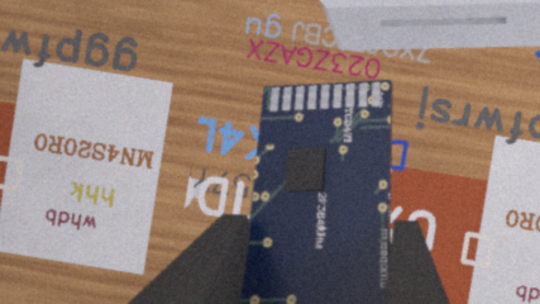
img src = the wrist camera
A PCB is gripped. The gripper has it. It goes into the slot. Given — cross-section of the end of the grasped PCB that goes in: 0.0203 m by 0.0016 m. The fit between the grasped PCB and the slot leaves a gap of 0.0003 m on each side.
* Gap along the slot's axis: 10.5 mm
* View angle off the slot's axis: 60 degrees
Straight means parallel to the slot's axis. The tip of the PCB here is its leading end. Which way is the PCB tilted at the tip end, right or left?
Left
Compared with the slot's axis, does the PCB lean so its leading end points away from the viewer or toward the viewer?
Toward
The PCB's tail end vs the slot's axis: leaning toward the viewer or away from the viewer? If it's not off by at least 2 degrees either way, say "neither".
Away
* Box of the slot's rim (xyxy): [379, 17, 506, 26]
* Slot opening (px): (443, 21)
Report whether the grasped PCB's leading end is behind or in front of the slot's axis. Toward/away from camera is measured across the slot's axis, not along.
Behind
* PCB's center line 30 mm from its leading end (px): (314, 302)
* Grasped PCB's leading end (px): (328, 84)
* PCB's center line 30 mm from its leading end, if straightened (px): (302, 299)
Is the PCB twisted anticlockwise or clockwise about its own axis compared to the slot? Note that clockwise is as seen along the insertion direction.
Anticlockwise
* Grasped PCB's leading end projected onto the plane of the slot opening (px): (334, 25)
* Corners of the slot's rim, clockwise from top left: (379, 20), (506, 17), (506, 23), (380, 26)
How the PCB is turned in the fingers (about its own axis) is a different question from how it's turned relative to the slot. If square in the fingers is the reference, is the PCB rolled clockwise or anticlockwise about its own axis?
Anticlockwise
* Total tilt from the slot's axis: 9 degrees
